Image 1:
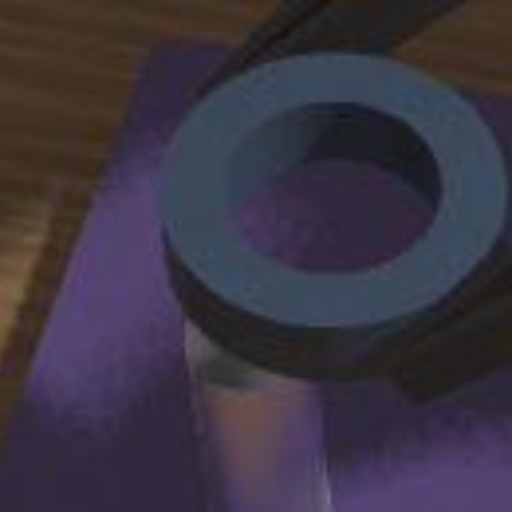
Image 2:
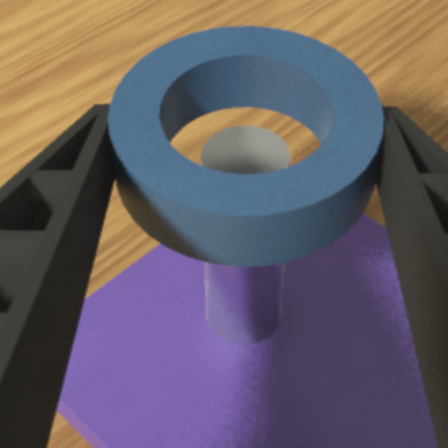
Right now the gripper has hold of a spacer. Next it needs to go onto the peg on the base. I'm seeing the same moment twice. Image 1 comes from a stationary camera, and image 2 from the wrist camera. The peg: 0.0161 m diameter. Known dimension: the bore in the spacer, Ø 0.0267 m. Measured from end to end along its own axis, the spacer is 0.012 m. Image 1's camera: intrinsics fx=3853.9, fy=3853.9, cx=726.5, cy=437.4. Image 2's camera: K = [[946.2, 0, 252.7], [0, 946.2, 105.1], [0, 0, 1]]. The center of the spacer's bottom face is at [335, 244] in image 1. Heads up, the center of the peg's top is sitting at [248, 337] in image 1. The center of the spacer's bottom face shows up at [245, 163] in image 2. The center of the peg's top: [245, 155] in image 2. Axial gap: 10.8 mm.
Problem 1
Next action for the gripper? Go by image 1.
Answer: Move the spacer 12.0 mm left and 5.1 mm closer to the camera. Then guide it straight on.

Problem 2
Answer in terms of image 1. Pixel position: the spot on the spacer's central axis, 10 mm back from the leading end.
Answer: [333, 195]

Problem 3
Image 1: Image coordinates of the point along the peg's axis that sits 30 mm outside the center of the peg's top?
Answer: [229, 194]

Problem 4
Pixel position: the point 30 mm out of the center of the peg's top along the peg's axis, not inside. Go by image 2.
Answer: [247, 19]

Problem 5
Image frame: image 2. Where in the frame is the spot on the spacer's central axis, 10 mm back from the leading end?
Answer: [246, 118]

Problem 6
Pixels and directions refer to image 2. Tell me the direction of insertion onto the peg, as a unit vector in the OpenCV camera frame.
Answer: [-0.01, 0.76, 0.65]

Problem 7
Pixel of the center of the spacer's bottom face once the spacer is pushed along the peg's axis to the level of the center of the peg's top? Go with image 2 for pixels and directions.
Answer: [245, 208]

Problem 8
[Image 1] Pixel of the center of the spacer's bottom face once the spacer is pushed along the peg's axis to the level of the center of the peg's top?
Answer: [339, 294]

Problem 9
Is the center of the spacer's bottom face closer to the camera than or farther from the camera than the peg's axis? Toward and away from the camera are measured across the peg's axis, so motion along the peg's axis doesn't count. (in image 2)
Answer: Closer
